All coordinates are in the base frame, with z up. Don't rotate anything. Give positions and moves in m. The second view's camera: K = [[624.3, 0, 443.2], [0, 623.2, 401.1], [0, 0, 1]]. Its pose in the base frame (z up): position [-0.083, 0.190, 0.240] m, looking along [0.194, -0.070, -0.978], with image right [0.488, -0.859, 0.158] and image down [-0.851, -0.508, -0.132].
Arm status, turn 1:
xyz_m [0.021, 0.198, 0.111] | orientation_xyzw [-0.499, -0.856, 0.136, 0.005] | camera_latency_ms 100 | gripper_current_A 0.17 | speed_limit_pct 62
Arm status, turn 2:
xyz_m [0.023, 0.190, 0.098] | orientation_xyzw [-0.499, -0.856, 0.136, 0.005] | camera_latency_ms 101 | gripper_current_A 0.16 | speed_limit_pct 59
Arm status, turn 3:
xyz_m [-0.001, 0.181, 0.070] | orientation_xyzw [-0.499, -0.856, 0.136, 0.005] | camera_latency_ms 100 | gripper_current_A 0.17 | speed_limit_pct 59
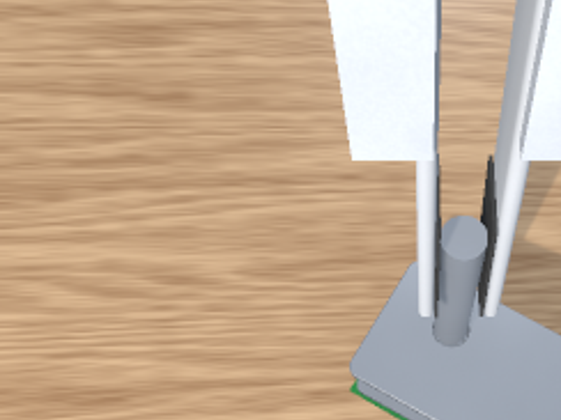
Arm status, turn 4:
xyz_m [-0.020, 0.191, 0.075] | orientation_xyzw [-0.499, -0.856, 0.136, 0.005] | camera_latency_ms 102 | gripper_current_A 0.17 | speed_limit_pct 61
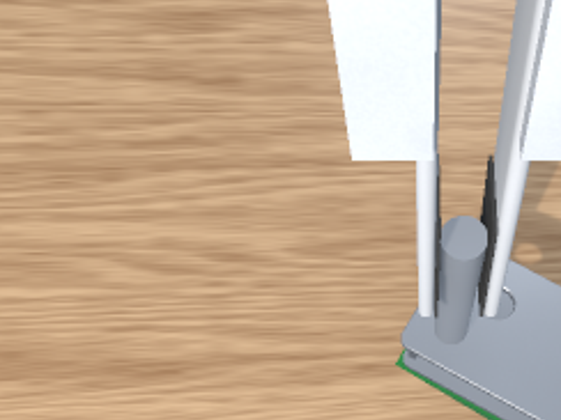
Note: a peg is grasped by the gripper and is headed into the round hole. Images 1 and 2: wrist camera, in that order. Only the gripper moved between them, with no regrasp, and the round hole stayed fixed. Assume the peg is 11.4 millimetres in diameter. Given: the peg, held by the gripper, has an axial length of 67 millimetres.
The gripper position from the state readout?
[-0.020, 0.191, 0.075]
